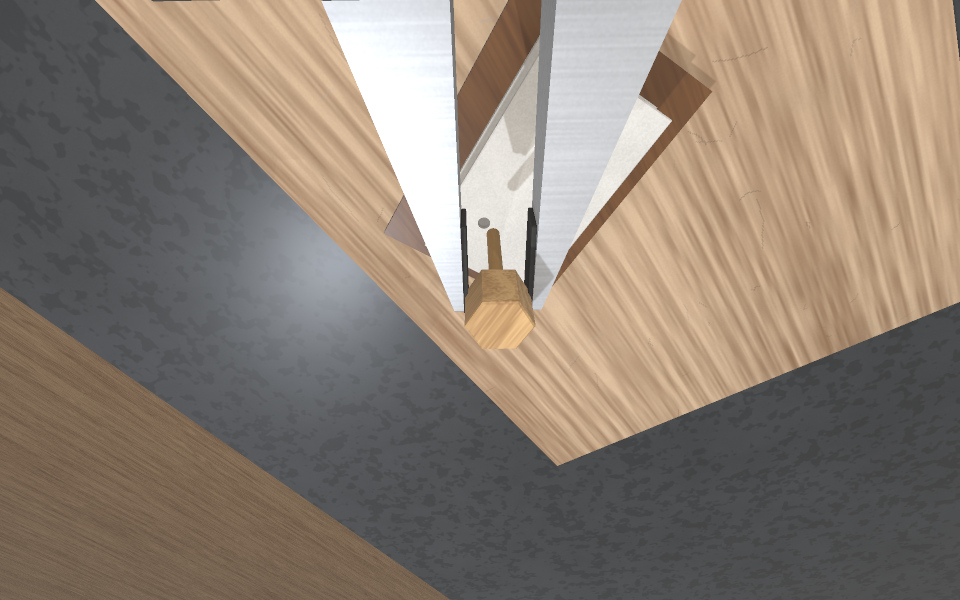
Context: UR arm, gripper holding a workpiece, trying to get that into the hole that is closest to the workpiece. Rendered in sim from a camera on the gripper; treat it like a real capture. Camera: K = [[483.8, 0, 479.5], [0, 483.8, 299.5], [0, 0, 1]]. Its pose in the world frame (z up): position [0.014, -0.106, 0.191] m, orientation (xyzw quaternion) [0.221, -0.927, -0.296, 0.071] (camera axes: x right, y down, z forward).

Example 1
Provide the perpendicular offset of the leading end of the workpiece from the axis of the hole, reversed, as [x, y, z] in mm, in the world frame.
[0.8, 5.1, 0.0]

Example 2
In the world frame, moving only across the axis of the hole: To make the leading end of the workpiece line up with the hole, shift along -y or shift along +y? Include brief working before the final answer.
Move right ≈ -3.2 mm, along [-0.87, -0.49, 0.00]
Move to the far side ≈ 4.1 mm, along [-0.49, 0.87, 0.00]
y: -3.2 × -0.49 + 4.1 × 0.87 = 5.1 mm
Answer: +y

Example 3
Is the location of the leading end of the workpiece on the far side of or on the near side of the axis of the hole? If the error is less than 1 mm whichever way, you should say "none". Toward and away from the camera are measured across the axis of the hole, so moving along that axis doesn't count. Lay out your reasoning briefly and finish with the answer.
Tip at x=493, y=233, hole at x=484, y=223
Gap along the axis ≈ 16.8 mm
Pushed straight in, it lands at x=492, y=212
Its miss has a component of 10.0 px to the near side
Scale that way ≈ 2.42 px/mm
Offset = 10.0 / 2.42 = 4.1 mm
Answer: Near side

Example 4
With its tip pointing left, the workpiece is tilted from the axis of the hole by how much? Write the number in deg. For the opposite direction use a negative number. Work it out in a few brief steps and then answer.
Tip at x=493, y=233
30 mm back along its center line: x=496, y=283
If it were straight, that would be at x=495, y=281
The difference has a component of 1.5 px right
At about 3.37 px/mm, that's 1.5 / 3.37 = 0.4 mm
Its back end leans asin(0.4 / 30) = 1° that way, so its tip points left
Answer: 1

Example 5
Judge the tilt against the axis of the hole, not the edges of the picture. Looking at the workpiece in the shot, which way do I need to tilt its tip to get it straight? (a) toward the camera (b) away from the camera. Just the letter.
b

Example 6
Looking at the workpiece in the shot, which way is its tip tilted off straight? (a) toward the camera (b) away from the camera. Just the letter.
a

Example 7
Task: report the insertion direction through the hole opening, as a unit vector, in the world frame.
[0.00, 0.00, -1.00]

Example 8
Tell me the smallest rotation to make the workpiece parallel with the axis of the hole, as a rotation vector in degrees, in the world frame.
[1, 2, 0]

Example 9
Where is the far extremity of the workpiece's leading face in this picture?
x=493, y=239

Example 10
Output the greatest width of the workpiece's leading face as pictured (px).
13 px

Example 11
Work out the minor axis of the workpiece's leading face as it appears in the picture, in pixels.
11 px

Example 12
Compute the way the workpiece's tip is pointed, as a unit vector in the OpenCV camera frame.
[-0.02, -0.60, 0.80]
